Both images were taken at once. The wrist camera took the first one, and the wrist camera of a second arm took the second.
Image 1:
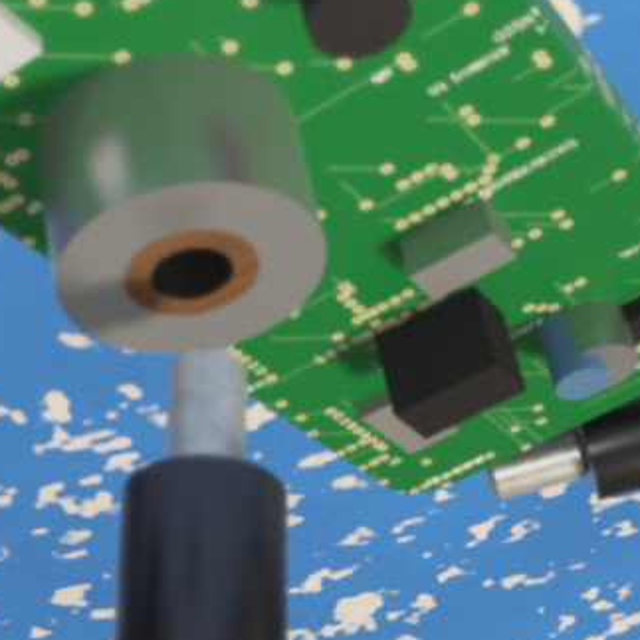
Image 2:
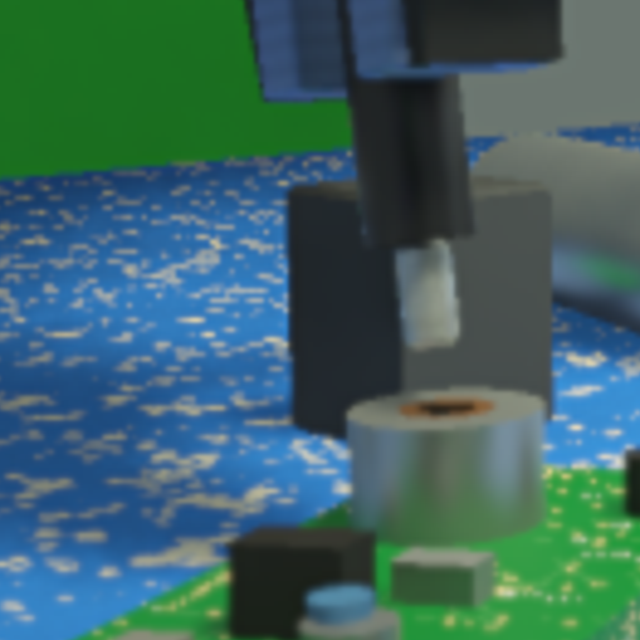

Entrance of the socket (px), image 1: (192, 273)
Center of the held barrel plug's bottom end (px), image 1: (208, 361)
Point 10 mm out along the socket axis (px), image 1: (214, 388)
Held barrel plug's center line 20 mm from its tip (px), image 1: (201, 617)
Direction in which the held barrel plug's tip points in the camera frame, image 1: [-0.02, -0.87, 0.50]
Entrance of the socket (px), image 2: (447, 408)
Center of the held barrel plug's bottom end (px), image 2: (433, 346)
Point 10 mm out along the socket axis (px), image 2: (445, 313)
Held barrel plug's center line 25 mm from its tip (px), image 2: (405, 107)
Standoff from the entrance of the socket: 6.7 mm
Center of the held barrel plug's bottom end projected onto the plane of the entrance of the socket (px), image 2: (434, 410)
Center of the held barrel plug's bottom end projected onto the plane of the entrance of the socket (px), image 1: (193, 286)
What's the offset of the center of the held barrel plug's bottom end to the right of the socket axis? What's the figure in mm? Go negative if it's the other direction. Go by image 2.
-1.3
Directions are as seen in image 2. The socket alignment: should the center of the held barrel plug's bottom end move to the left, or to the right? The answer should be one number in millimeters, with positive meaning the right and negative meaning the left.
1.3
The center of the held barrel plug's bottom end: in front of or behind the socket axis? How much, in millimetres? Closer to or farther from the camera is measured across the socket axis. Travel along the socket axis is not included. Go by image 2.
In front, 0.8 mm
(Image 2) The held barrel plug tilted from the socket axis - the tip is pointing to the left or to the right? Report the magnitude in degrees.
Right, 5°
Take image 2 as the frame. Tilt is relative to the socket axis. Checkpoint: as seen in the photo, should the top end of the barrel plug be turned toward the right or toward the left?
right
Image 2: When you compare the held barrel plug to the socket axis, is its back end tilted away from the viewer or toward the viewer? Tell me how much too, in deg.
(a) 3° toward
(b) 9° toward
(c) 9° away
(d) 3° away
c
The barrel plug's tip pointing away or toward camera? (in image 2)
toward
